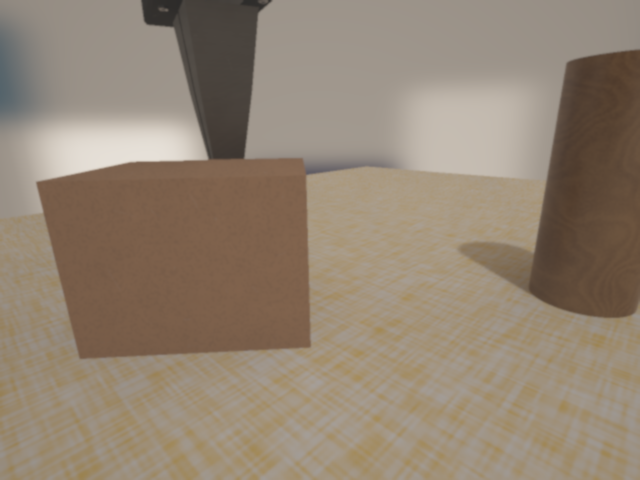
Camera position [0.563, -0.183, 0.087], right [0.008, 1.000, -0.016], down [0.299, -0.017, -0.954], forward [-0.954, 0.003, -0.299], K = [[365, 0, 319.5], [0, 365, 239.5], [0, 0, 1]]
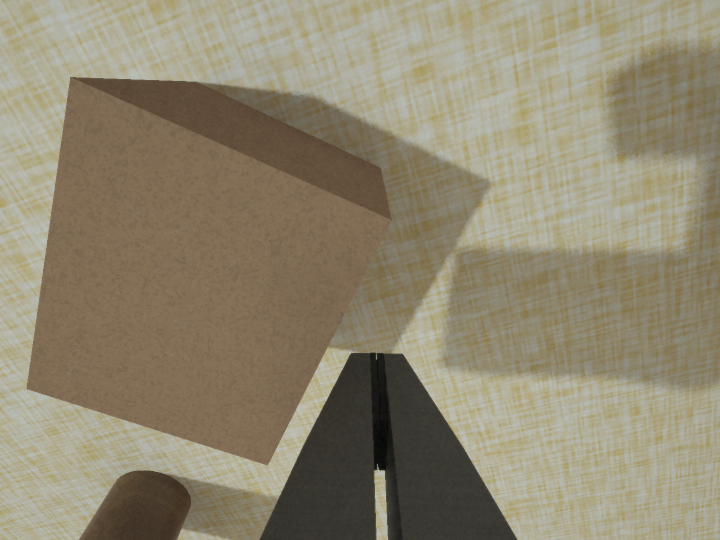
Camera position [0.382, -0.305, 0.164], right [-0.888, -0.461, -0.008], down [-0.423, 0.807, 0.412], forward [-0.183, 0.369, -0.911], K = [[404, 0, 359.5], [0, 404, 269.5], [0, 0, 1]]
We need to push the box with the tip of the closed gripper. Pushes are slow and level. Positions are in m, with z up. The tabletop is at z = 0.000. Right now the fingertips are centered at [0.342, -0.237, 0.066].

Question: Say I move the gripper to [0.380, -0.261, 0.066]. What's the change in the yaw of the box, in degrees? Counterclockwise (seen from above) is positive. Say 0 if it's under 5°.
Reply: 27
